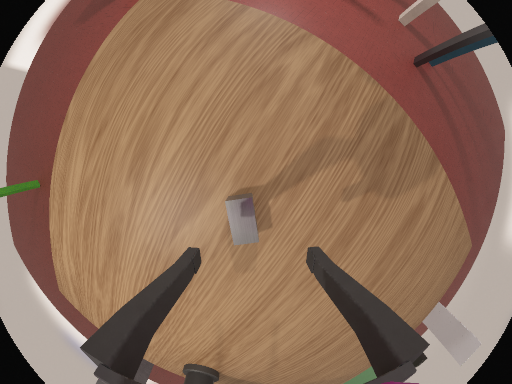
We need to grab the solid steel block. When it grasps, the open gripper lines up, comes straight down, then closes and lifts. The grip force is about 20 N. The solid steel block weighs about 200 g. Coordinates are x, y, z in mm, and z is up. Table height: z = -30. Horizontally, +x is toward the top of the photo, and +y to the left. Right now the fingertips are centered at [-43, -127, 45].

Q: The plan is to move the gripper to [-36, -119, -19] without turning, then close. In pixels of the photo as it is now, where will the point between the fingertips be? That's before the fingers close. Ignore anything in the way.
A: [246, 218]

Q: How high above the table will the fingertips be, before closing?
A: 11 mm

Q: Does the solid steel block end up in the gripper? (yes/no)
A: yes

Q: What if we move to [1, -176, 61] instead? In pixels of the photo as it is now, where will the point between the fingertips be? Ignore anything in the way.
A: [341, 199]

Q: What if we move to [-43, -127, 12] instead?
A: [253, 236]

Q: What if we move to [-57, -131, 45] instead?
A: [260, 273]

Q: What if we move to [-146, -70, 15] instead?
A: [204, 315]

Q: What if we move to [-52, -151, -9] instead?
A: [278, 235]

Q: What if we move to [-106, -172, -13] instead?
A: [293, 275]

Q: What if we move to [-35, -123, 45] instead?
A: [247, 247]
